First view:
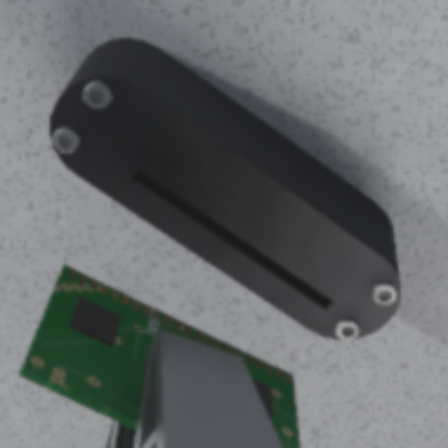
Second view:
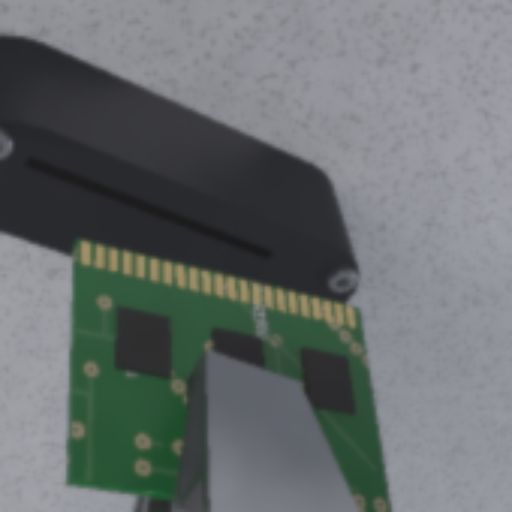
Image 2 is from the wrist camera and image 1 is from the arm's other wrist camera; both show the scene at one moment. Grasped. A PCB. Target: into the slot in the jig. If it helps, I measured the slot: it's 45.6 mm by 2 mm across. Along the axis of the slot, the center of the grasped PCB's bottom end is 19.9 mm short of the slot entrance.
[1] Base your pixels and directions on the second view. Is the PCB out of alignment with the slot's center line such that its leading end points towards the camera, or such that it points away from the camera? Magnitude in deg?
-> towards, 8°
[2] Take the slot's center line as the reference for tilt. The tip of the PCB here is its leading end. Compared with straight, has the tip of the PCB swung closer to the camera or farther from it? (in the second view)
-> closer
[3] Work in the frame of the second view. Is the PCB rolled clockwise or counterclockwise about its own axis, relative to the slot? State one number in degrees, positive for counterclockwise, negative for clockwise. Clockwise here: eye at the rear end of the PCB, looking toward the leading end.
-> 8
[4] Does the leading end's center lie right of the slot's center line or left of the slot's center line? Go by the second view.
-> right
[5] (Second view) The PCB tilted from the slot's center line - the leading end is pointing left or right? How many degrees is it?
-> right, 5°
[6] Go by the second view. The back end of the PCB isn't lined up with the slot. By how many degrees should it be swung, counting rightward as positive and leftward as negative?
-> +5°
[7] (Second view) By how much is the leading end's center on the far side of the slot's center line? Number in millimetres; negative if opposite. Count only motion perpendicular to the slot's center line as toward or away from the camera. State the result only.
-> -4.6
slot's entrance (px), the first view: [235, 242]
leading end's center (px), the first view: [179, 324]
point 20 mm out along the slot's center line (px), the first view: [226, 303]
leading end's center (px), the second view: [224, 277]
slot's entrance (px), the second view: [157, 213]
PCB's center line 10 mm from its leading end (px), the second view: [228, 337]
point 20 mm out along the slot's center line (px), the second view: [170, 307]
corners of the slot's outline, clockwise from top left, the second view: [30, 158], [275, 253], [268, 260], [24, 167]
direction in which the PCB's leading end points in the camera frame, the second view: [-0.05, -0.81, 0.59]
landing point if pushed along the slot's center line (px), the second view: [207, 184]
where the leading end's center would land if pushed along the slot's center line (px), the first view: [193, 263]
